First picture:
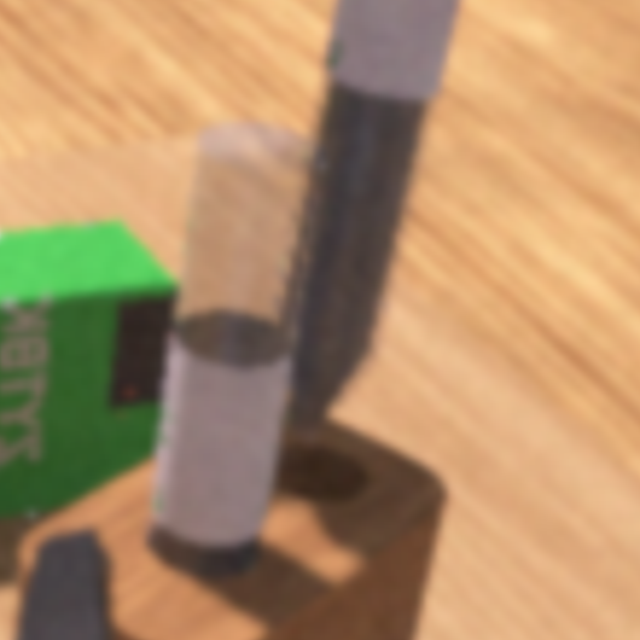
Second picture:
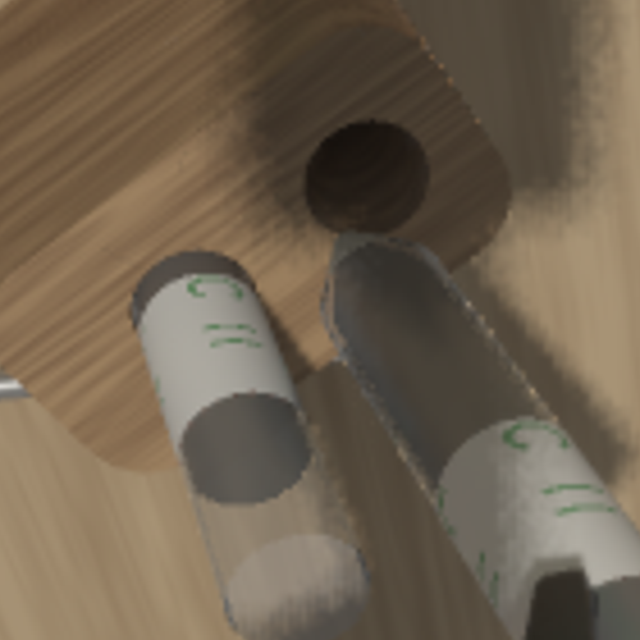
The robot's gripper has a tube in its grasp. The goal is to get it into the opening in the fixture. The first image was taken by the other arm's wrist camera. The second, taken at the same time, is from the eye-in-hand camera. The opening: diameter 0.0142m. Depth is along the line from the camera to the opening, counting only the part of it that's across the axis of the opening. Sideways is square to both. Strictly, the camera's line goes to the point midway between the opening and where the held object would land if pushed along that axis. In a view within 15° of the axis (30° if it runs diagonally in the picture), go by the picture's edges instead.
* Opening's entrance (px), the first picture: (315, 473)
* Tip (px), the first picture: (302, 432)
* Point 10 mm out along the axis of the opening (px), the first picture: (326, 406)
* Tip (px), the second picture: (348, 245)
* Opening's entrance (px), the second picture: (367, 180)
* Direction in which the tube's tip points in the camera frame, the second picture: [-0.38, -0.60, 0.71]
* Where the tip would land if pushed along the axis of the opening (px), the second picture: (330, 209)
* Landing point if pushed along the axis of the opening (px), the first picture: (293, 488)
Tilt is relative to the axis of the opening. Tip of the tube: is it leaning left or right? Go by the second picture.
Left.
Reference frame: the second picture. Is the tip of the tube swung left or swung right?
It's swung left.
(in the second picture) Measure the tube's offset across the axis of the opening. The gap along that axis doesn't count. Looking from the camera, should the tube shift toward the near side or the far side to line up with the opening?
Near side
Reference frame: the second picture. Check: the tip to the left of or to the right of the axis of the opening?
Left
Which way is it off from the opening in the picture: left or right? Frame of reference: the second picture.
Left
